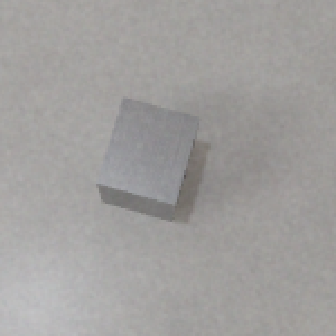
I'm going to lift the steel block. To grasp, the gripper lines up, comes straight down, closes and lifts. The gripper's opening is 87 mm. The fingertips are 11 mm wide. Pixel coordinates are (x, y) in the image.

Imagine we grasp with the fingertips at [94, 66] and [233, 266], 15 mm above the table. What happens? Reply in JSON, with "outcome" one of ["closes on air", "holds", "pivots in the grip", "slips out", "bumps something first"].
{"outcome": "holds"}
